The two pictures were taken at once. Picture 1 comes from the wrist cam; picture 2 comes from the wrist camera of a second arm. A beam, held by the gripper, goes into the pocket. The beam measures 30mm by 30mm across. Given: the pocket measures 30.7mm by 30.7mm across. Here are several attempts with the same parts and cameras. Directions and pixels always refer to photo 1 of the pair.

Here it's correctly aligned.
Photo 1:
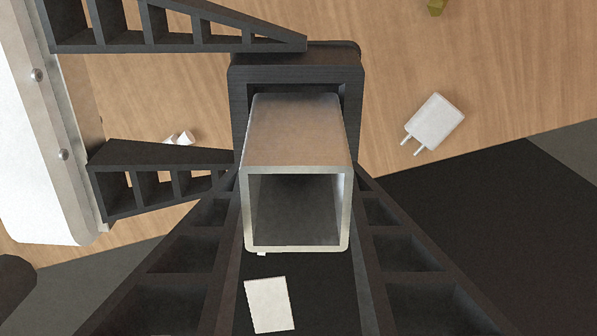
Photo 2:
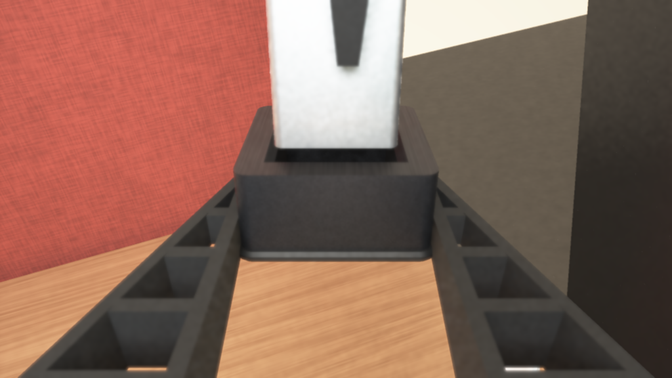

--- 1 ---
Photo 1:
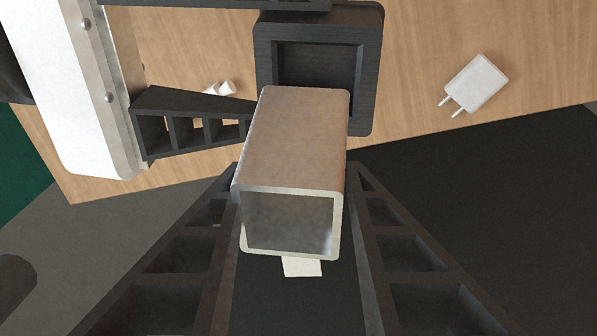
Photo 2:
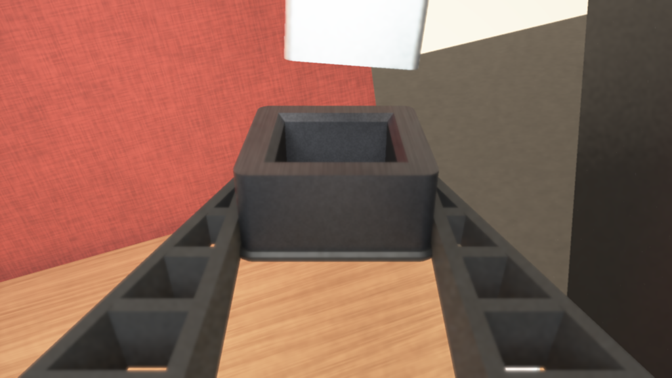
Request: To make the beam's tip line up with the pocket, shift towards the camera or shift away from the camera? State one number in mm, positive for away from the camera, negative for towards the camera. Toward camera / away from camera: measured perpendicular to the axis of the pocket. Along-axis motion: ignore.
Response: -3.7
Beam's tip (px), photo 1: (305, 122)
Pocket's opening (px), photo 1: (315, 84)
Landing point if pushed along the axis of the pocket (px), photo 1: (311, 91)

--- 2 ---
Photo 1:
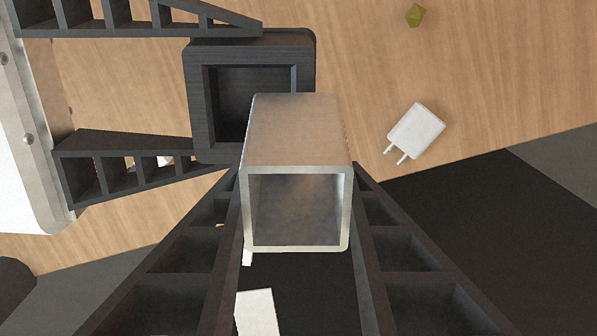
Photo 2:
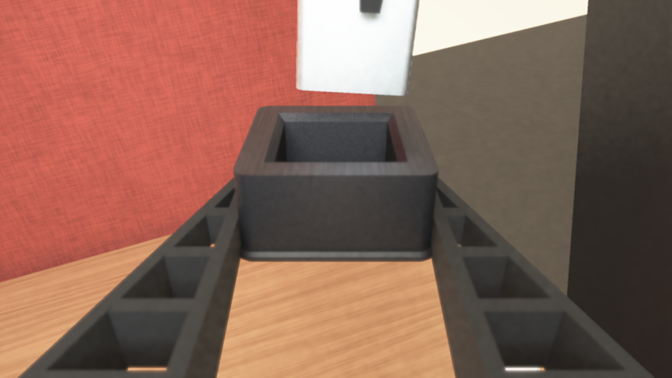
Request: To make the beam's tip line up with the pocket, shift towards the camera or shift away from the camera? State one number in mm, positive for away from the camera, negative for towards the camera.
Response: -1.9
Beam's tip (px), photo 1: (296, 130)
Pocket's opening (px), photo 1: (251, 108)
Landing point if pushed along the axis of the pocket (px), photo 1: (296, 119)

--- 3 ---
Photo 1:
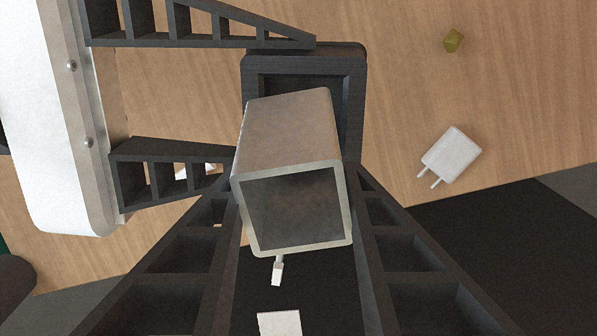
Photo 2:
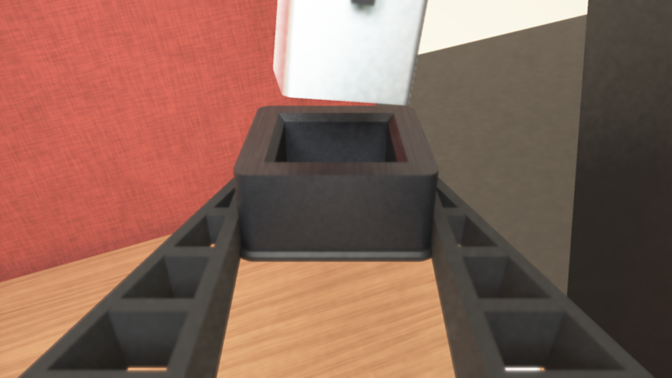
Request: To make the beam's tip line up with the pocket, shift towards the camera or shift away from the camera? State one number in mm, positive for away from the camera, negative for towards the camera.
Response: -0.5
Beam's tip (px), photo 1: (294, 130)
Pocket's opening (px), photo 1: (302, 117)
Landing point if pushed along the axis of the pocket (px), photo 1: (297, 117)
